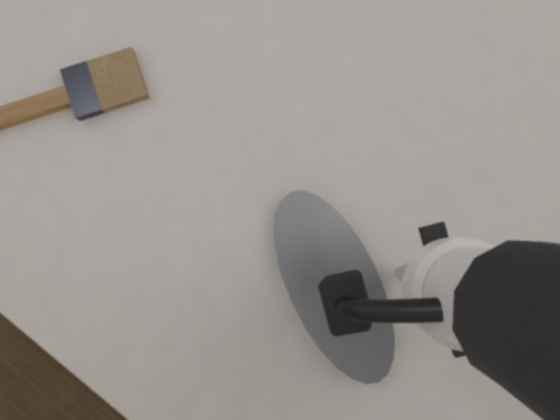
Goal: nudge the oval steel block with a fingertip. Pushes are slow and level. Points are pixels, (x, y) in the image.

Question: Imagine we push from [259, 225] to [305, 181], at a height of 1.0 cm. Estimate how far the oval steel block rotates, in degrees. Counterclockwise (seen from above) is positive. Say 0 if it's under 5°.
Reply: -11
